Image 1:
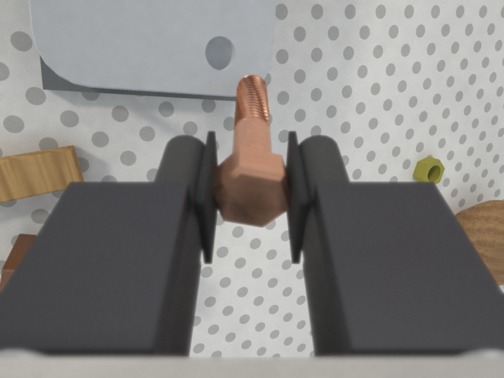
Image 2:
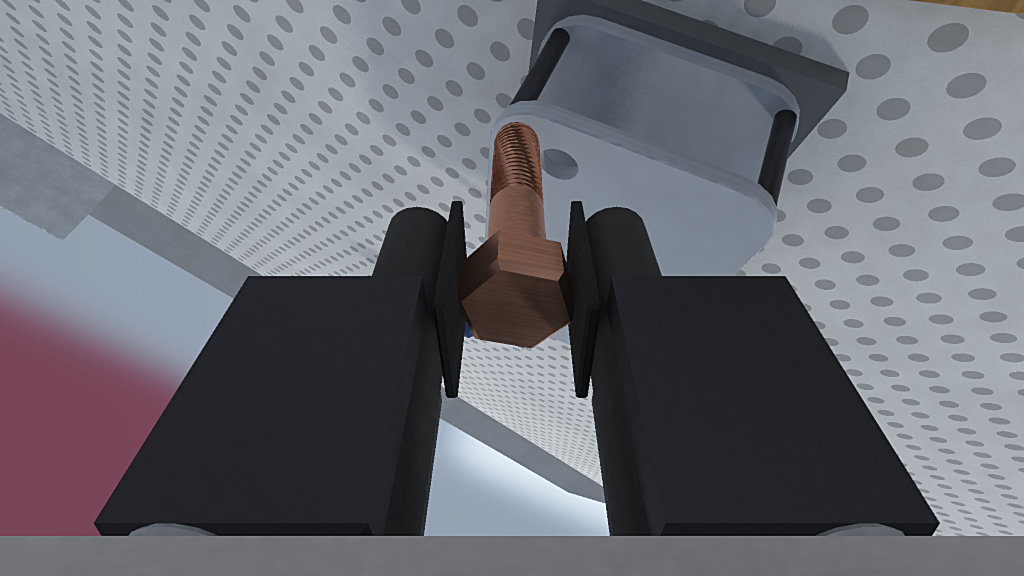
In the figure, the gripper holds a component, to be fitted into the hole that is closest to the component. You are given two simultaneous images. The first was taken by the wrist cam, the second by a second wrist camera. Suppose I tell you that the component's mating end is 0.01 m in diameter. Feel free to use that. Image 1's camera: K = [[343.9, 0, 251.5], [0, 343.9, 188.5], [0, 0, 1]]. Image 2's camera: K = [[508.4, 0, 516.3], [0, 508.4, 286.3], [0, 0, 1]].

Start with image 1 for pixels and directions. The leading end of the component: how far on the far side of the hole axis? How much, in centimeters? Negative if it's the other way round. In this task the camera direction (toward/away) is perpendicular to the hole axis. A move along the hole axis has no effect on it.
0.80
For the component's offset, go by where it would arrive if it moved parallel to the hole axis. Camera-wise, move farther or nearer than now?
Nearer
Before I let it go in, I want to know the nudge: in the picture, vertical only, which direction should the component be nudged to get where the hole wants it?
Up
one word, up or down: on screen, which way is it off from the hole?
down
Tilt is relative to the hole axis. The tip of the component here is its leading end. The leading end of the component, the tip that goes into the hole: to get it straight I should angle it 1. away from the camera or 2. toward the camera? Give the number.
2
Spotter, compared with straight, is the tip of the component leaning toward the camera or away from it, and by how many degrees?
Away from the camera, 22.9°
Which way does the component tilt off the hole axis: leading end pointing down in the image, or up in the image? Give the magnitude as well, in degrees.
up, 22.0°
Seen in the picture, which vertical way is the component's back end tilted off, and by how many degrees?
Down, 22.0°
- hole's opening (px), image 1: (220, 53)
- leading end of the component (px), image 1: (252, 88)
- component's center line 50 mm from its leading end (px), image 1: (252, 190)
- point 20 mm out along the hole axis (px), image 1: (243, 50)
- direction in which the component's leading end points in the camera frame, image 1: [0.00, -0.65, 0.76]
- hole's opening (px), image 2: (558, 164)
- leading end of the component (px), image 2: (516, 142)
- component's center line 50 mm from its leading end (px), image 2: (516, 294)
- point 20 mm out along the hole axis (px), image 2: (526, 229)
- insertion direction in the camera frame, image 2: [0.39, -0.82, 0.42]
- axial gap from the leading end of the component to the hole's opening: 0.66 cm
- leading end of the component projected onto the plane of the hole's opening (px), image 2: (528, 122)
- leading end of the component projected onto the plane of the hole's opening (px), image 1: (244, 87)
